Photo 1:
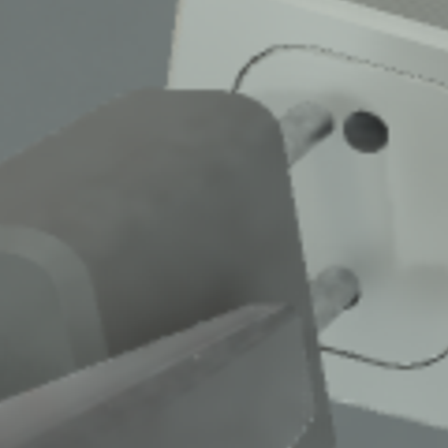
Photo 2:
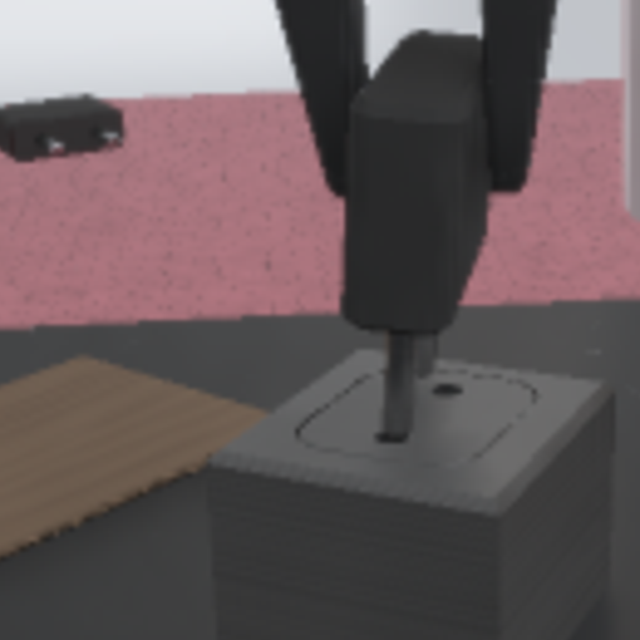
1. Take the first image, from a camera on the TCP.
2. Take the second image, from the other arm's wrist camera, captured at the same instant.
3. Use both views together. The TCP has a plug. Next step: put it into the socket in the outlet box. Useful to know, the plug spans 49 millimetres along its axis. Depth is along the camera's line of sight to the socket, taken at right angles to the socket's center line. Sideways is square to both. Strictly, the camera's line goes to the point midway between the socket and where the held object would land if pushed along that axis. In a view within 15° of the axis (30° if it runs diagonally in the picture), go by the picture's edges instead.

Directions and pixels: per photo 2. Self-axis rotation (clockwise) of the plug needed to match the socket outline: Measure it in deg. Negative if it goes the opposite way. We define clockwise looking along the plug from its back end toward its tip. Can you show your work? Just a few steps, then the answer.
Across its tip, its midline runs from (395, 399) to (423, 403)
Matched to the socket, that would run from (396, 397) to (422, 404)
So it's rolled about 14° anticlockwise
Answer: 14

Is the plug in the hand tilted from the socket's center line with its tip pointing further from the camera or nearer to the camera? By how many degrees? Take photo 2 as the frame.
Further, 5°

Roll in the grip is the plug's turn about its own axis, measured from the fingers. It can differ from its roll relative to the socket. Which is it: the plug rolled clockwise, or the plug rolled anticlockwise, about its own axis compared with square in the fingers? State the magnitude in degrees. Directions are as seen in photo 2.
Clockwise, 4°

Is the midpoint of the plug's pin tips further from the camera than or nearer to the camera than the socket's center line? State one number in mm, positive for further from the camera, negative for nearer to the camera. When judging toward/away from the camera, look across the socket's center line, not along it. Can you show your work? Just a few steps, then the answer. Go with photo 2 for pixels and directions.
Photo 2: tip at (409, 401), socket at (420, 412)
Photo 1: tip at (327, 202), socket at (351, 212)
Let g be the gap along the axis, d the offset away from photo 2's camera, and s the offset to the right in photo 2
s ≈ -1.5 mm
In photo 2 it looks 1.7 mm out along the axis: 0.93 g + 0.38 d = 1.7
In photo 1 it looks -2.2 mm across the axis (down is positive): -0.91 d + 0.41 s = -2.2
Solving: g = 1.1 mm, d = 1.7 mm
Answer: 1.7

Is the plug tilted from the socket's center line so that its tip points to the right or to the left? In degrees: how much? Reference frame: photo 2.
Left, 4°

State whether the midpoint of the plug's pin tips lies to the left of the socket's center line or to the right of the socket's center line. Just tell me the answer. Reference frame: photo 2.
Left

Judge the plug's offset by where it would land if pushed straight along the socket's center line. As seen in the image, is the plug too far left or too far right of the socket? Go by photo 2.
Too far left
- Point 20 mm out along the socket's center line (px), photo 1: (232, 286)
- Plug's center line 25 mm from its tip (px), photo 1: (197, 318)
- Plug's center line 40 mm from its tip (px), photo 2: (426, 133)
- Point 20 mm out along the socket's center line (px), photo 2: (417, 278)
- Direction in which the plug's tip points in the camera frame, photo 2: [-0.05, 0.92, 0.40]
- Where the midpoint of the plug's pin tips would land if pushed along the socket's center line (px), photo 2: (409, 408)
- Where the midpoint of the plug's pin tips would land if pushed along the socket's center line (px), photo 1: (333, 199)

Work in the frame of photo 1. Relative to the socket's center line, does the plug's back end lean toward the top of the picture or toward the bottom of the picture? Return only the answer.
Down

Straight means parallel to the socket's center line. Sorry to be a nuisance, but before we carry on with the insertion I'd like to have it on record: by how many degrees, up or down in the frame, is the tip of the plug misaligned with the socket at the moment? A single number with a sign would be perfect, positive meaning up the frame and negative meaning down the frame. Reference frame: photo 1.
+7°
